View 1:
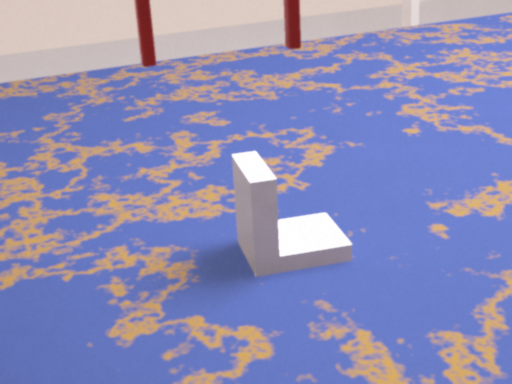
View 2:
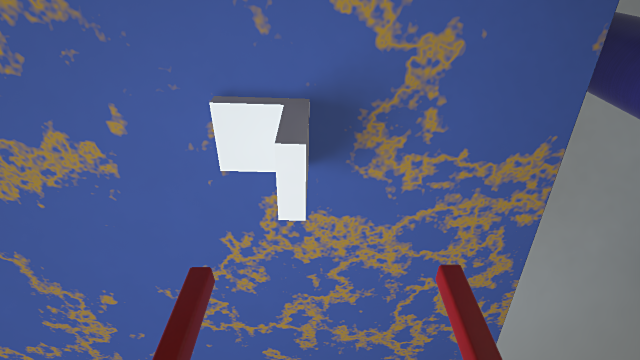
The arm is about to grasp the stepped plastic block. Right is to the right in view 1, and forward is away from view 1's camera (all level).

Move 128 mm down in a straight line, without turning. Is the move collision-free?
Yes.
